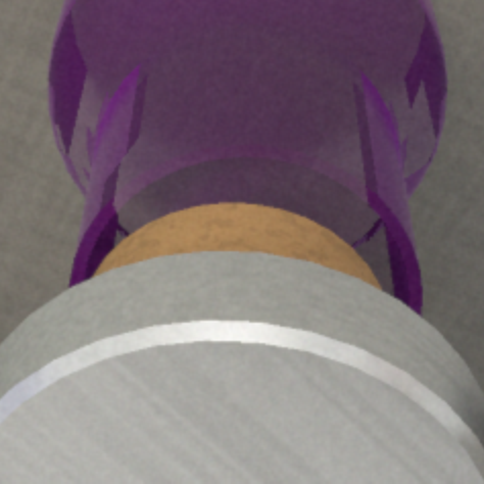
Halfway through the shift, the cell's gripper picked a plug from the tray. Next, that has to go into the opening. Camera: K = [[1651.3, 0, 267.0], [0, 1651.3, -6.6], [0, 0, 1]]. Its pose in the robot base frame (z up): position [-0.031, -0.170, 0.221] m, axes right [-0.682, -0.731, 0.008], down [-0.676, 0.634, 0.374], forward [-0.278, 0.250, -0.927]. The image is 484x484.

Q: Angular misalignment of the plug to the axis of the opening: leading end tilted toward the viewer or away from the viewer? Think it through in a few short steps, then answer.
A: Leading end at (234, 336)
10 mm back along its center line: (231, 404)
If it were straight, that would be at (233, 400)
The difference has a component of 4.6 px away from the viewer
At about 9.41 px/mm, that's 4.6 / 9.41 = 0.5 mm
Its rear end leans asin(0.5 / 10) = 3° that way, so its leading end points toward the viewer
=> toward
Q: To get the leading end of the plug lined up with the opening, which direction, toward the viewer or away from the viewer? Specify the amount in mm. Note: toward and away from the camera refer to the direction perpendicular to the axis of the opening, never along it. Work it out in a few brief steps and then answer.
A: Leading end at (234, 336), opening at (245, 302)
Gap along the axis ≈ 10.4 mm
Pushed straight in, it lands at (236, 277)
Its miss has a component of 25.0 px toward the viewer
Scale that way ≈ 8.56 px/mm
Offset = 25.0 / 8.56 = 2.9 mm
=> away, 2.9 mm
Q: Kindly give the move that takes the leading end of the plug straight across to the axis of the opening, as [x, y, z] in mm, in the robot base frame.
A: [-2.8, 1.3, 0.0]
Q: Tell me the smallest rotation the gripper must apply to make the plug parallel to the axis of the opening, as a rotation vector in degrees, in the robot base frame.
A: [3, 1, 0]
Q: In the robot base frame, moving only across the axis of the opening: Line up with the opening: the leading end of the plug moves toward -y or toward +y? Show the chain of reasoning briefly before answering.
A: Move to the right ≈ 1.0 mm, along [-0.69, -0.72, 0.00]
Move away from the viewer ≈ 2.9 mm, along [-0.72, 0.69, 0.00]
y: 1.0 × -0.72 + 2.9 × 0.69 = 1.3 mm
=> +y
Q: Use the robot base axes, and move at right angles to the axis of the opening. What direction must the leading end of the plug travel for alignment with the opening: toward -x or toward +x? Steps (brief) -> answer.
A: Move to the right ≈ 1.0 mm, along [-0.69, -0.72, 0.00]
Move away from the viewer ≈ 2.9 mm, along [-0.72, 0.69, 0.00]
x: 1.0 × -0.69 + 2.9 × -0.72 = -2.8 mm
=> -x
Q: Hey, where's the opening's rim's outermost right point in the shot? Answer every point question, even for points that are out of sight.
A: (409, 304)
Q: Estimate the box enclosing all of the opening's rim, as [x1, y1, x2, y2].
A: [83, 158, 408, 437]
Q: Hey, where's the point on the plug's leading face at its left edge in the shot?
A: (79, 333)
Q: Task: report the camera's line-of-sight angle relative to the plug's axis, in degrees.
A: 37 degrees
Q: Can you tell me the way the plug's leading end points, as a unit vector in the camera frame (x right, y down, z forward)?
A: [0.01, -0.42, 0.91]
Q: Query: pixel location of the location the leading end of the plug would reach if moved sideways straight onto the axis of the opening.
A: (245, 362)
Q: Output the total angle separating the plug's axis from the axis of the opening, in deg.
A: 3 degrees
